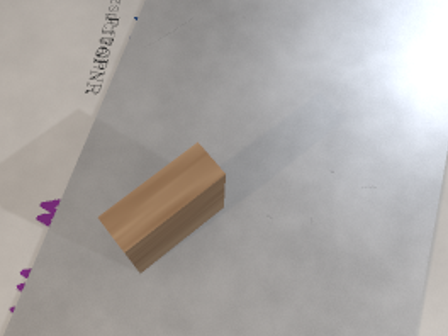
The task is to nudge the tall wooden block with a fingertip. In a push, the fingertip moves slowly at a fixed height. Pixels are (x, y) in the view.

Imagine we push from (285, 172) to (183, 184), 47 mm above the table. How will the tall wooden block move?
It slides, and turns counterclockwise by about 15° (seen from above).

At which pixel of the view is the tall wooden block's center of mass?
(167, 211)
